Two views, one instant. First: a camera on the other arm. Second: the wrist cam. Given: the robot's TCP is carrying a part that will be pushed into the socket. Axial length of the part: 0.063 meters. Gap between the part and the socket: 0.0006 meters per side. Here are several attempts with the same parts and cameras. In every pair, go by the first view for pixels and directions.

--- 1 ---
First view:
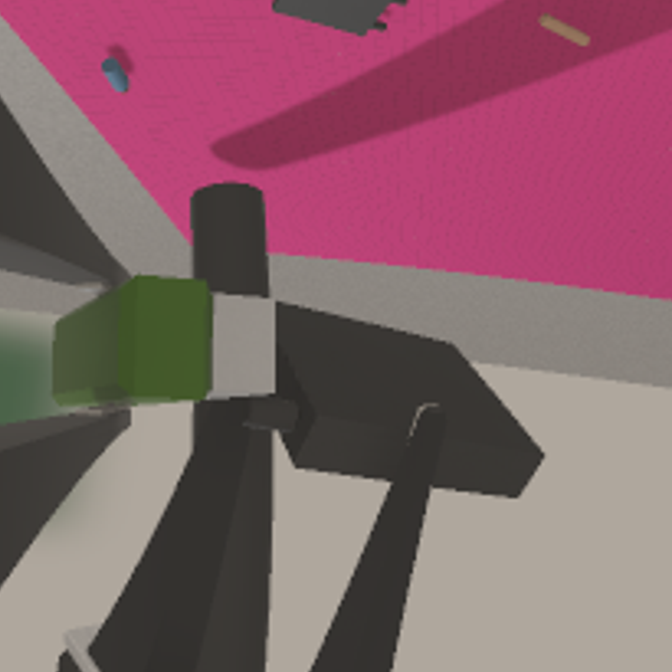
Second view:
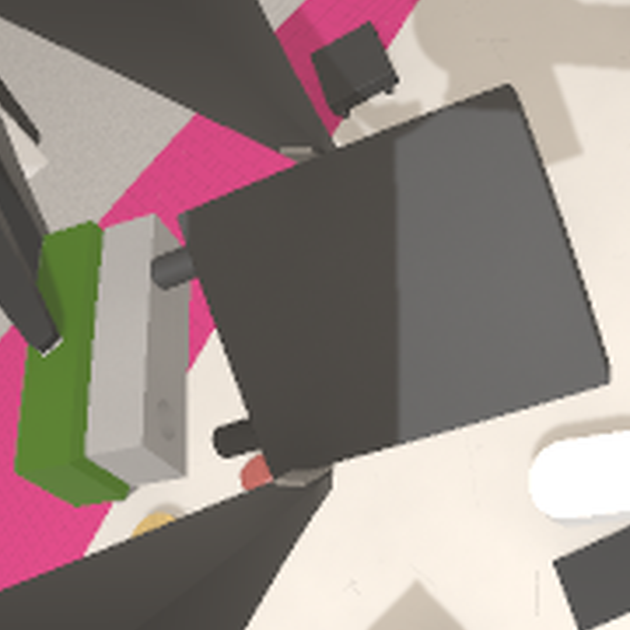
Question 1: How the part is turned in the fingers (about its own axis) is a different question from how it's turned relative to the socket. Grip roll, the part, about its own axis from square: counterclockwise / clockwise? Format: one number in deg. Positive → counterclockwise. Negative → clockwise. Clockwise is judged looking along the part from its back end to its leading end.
10.0
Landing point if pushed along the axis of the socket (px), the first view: [205, 363]

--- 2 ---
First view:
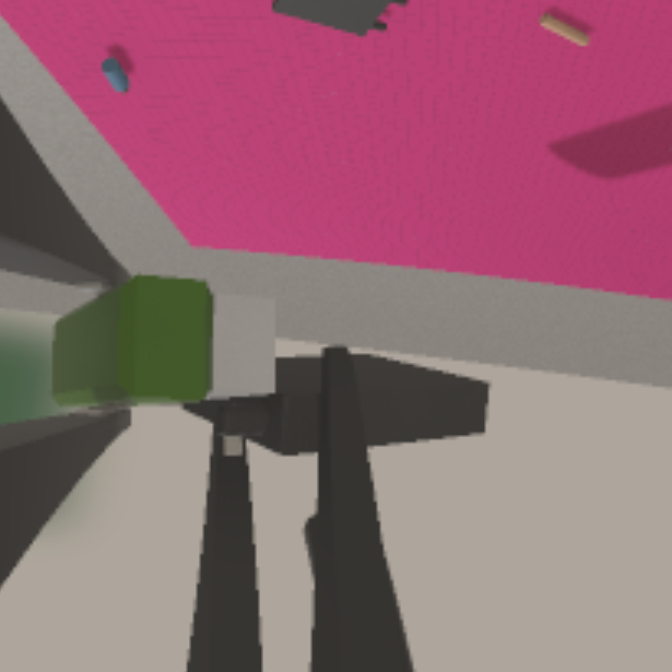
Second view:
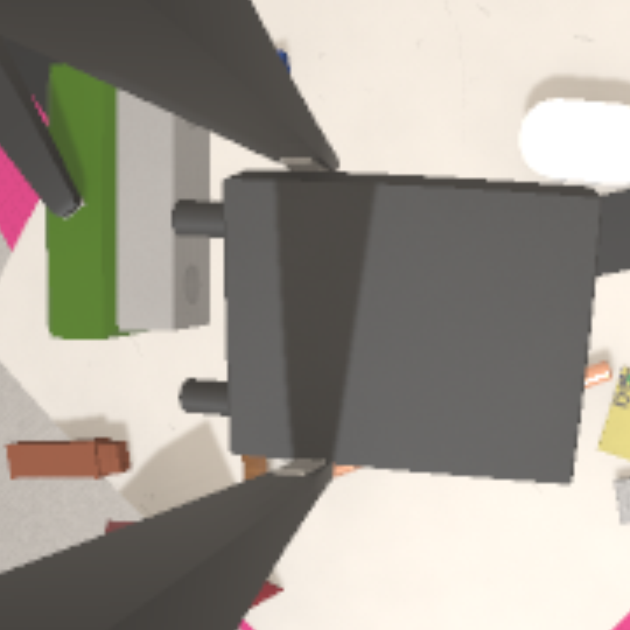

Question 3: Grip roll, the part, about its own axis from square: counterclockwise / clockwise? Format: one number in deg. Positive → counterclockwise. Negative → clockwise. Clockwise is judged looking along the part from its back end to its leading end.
17.4
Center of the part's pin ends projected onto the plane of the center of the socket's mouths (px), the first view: [178, 405]

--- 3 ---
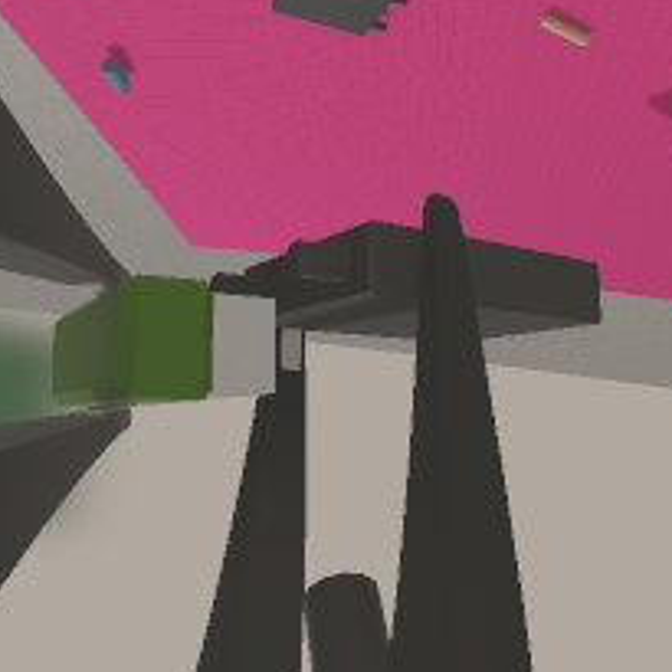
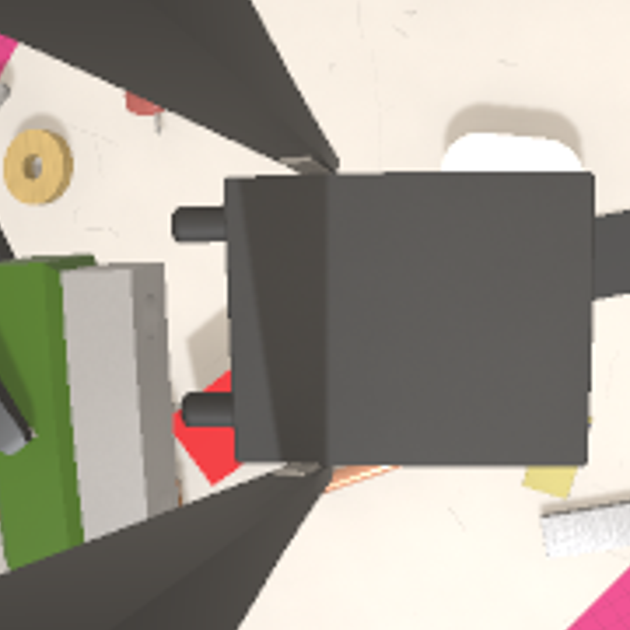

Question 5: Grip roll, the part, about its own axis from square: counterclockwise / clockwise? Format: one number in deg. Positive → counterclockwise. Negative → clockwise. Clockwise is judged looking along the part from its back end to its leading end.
9.1
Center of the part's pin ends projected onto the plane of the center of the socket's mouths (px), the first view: [248, 273]
